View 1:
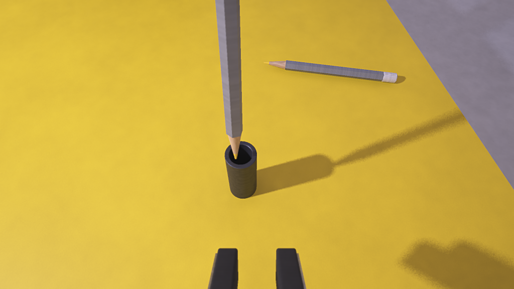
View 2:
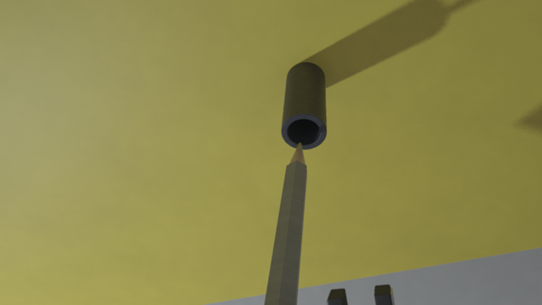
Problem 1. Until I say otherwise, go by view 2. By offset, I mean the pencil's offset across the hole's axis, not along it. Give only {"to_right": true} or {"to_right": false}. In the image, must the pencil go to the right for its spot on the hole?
{"to_right": true}

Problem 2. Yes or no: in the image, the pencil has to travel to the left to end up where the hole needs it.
No

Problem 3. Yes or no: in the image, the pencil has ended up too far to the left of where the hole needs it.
Yes

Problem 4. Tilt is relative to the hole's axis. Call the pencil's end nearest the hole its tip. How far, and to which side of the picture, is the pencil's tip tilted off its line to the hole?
2° to the right

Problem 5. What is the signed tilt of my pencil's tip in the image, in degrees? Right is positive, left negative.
2°

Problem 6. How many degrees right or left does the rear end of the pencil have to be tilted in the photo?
2° right.

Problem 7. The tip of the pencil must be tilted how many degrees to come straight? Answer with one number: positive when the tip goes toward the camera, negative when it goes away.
+10°

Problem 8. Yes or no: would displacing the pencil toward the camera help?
Yes

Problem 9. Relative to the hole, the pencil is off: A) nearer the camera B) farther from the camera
B
